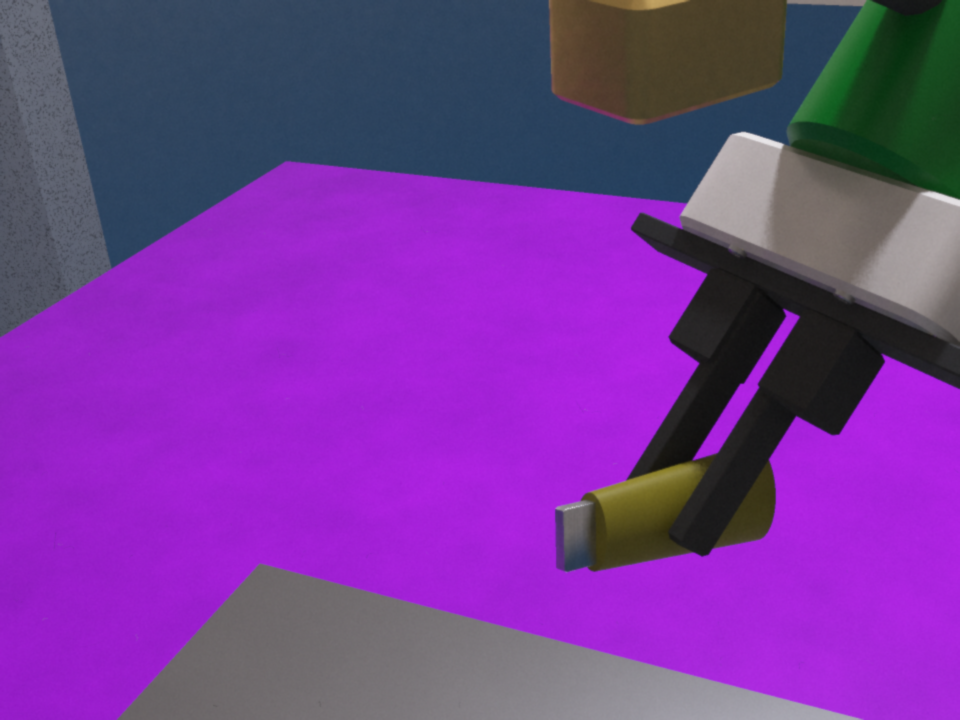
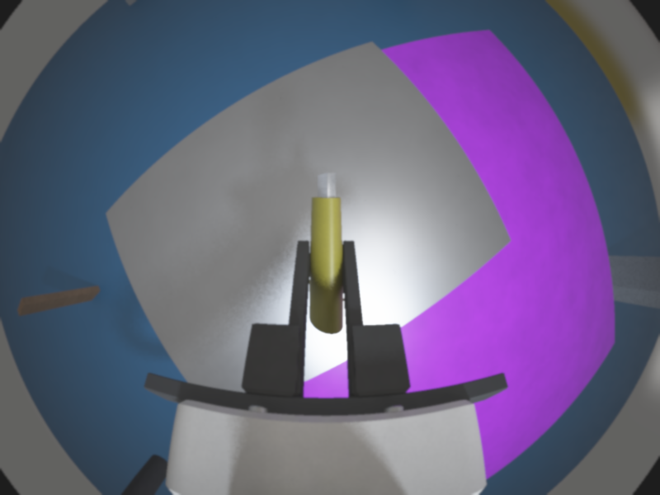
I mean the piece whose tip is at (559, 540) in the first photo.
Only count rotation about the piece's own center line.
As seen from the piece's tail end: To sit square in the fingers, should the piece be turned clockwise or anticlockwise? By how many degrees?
anticlockwise, 16°
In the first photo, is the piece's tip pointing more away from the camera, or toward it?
toward
